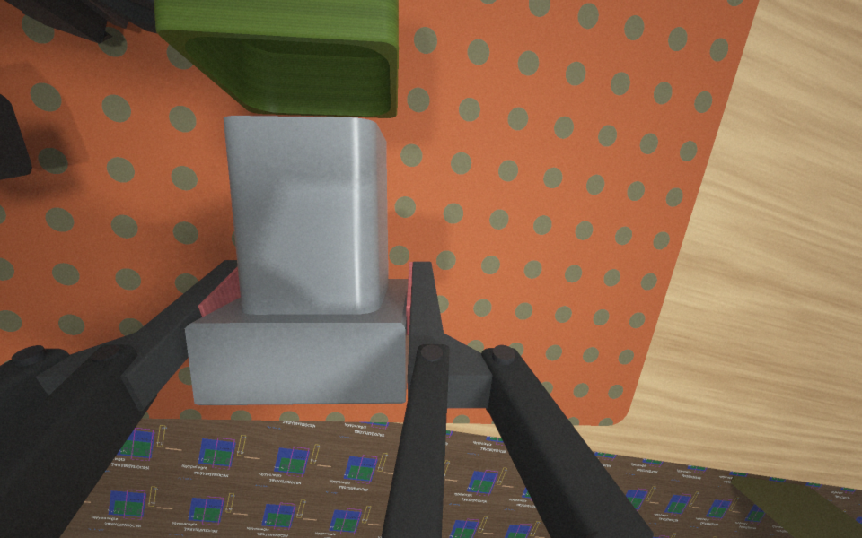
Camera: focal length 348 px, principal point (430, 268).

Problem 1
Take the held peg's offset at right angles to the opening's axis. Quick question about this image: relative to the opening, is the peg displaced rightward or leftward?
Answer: It's displaced rightward.
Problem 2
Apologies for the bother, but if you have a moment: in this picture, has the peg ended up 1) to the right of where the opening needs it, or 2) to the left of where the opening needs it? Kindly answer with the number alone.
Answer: 1
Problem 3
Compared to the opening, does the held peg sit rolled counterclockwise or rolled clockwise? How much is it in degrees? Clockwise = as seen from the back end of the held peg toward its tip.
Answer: 4 deg counterclockwise
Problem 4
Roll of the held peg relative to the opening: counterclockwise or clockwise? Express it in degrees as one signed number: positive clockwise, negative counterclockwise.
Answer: -4
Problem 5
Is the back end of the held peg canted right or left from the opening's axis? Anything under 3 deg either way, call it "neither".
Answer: neither
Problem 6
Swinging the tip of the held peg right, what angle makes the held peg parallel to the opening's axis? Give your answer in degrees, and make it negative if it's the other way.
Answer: 1
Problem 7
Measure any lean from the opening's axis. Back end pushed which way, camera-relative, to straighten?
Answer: Toward the camera.
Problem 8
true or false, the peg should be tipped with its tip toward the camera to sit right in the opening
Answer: false
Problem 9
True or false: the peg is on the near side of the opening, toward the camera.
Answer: False
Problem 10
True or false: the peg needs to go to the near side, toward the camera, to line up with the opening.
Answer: True
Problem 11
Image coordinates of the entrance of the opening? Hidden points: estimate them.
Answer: (307, 86)
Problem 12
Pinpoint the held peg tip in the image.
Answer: (316, 132)
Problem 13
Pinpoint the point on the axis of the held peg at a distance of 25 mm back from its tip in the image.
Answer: (321, 218)
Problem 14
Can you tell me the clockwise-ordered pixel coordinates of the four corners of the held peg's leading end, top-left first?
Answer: (212, 115), (373, 117), (387, 144), (277, 142)
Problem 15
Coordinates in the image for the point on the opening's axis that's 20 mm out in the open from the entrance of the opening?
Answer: (310, 165)
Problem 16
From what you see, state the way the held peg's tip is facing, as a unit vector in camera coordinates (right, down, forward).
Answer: [0.01, -0.98, -0.19]
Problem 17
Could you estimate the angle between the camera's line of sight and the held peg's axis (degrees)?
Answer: 80
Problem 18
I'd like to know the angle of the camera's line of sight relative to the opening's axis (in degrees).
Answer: 69
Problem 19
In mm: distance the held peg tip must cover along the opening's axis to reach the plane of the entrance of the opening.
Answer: 8.2 mm
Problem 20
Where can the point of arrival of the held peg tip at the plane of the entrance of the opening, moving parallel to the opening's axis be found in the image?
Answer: (316, 103)
